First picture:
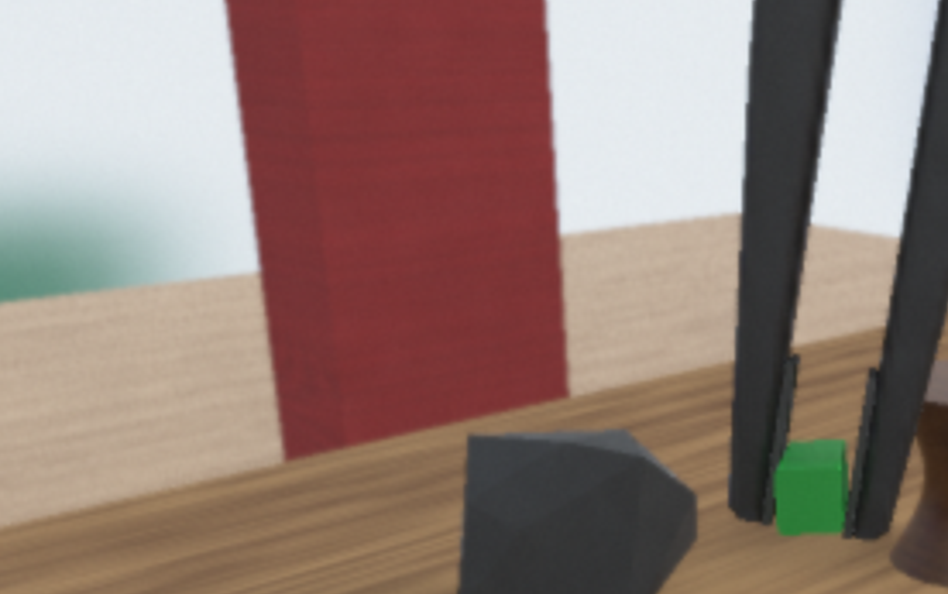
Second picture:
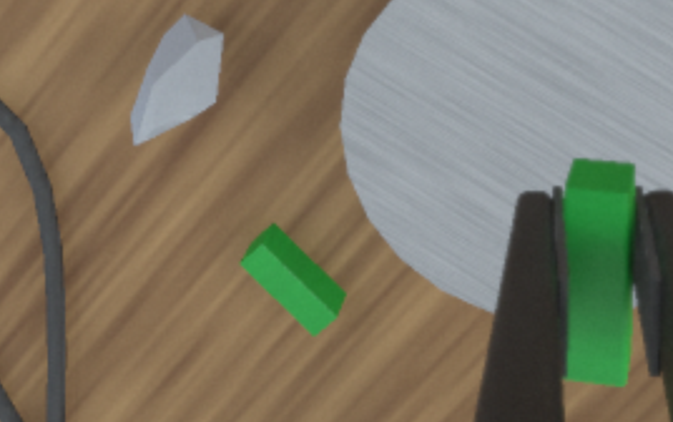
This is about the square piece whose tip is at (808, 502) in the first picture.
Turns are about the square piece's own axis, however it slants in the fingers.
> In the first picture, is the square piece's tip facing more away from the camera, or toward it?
toward
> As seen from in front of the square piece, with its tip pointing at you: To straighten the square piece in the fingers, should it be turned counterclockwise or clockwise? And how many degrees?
clockwise, 12°
